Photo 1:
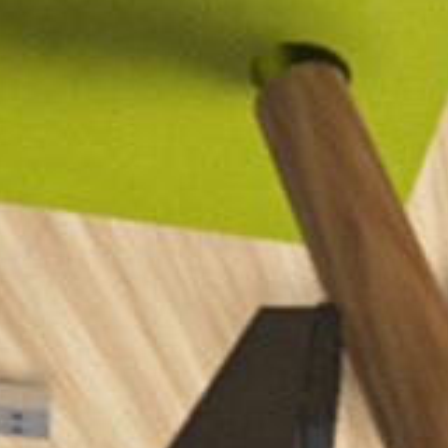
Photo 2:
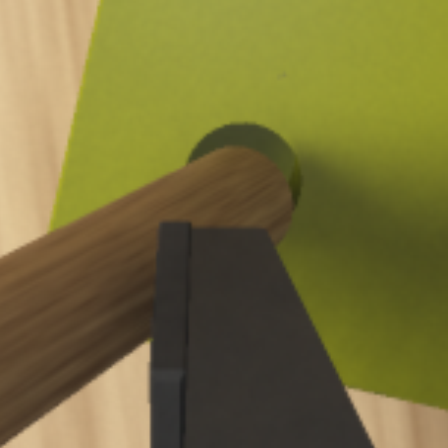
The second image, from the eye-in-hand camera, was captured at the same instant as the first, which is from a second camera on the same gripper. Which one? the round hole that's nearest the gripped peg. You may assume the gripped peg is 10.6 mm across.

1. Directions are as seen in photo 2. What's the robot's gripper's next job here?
Tilt the gripped peg's rear end 21.2° right and 2.6° toward the top of the picture, pivoting on its tip. Shift the gripped peg 1.2 mm toward the top of the picture. Then guide it straight in.
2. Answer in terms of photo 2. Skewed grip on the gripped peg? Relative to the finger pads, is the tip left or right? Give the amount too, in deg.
21.4° right
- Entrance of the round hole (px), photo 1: [301, 75]
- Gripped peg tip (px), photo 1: [298, 93]
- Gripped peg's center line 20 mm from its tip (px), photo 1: [356, 232]
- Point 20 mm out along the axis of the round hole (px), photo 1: [287, 224]
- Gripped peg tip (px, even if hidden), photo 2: [242, 200]
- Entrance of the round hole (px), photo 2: [242, 181]
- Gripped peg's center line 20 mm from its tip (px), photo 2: [155, 253]
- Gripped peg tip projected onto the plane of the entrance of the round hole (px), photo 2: [242, 193]
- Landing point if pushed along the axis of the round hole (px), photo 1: [300, 68]
